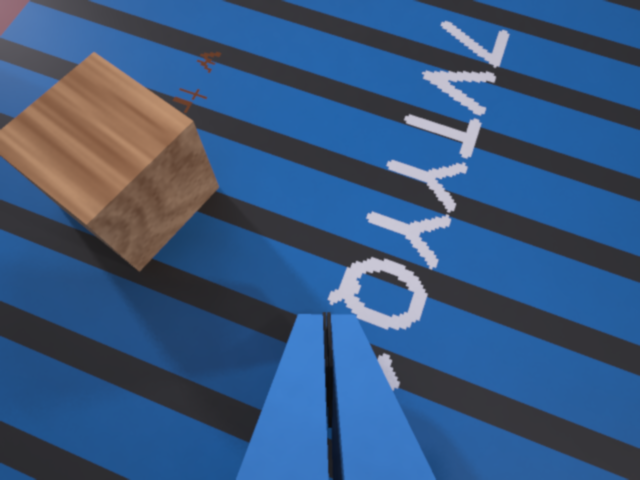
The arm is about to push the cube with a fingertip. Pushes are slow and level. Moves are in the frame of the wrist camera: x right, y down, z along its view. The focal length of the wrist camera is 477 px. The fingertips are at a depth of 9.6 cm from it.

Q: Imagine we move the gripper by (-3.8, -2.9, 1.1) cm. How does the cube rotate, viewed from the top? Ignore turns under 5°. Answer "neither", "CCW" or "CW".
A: neither

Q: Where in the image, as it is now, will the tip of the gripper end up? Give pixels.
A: (153, 200)
